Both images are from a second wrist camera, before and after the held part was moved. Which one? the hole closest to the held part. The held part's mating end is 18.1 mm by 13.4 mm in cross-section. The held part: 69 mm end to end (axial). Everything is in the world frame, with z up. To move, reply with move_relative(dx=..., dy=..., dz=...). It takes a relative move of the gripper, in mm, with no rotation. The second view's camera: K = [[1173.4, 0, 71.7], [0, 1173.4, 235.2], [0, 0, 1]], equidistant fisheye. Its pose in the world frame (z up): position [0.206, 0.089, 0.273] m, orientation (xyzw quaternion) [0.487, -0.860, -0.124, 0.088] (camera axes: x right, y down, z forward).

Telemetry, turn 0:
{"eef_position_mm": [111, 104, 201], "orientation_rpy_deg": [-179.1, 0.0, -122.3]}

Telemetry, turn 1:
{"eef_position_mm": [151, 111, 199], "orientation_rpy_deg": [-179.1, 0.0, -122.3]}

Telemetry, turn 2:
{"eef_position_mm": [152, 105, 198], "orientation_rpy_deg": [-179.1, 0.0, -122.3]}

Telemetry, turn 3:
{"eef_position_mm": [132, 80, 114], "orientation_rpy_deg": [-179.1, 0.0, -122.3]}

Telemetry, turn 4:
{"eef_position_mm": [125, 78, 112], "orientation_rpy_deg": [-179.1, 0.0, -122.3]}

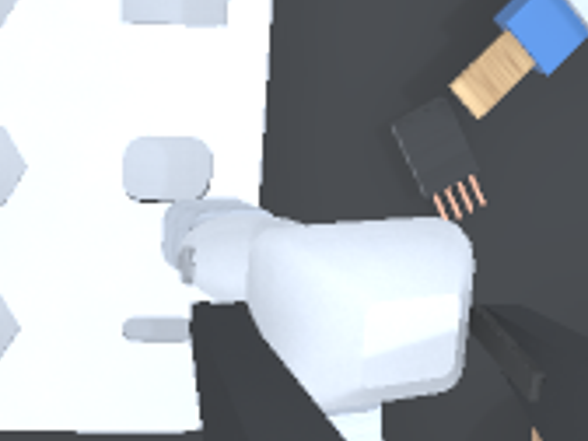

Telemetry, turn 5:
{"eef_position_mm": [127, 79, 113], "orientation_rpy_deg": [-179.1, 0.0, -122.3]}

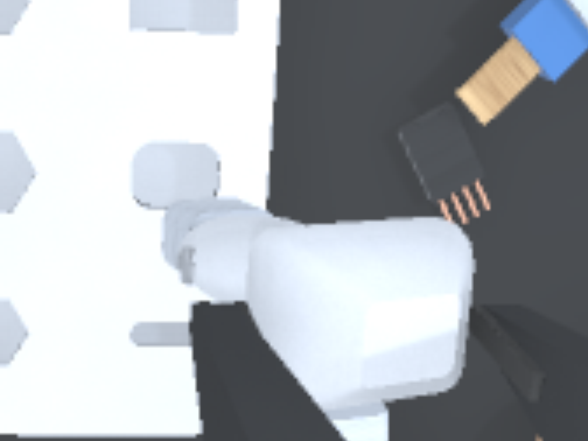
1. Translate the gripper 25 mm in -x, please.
move_relative(dx=-25, dy=0, dz=0)

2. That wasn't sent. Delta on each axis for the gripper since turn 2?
[-25, -26, -85]
